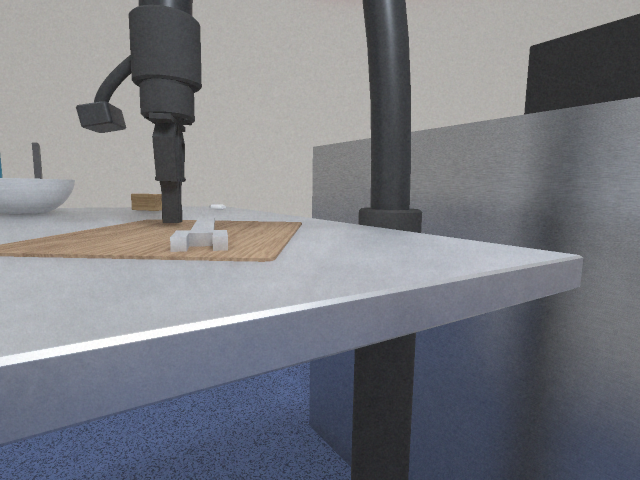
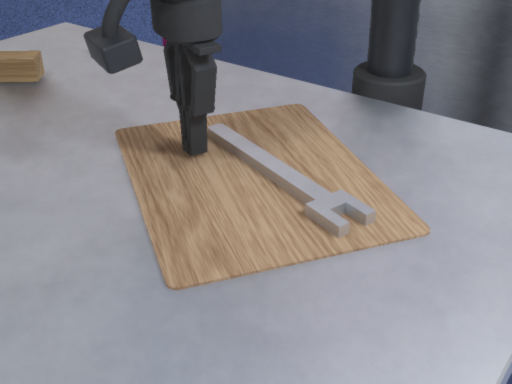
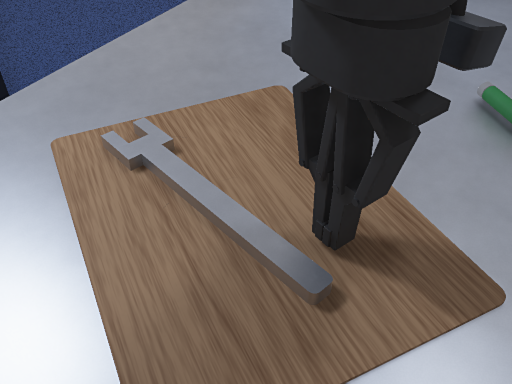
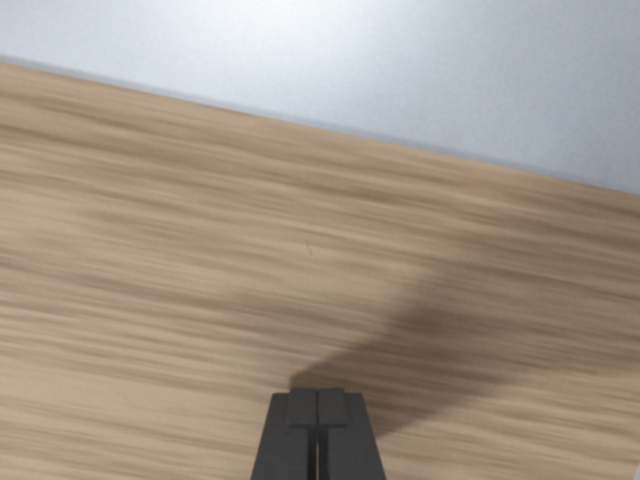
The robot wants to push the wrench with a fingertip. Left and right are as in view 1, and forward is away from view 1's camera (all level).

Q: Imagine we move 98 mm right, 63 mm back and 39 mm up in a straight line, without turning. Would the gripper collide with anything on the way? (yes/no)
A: no
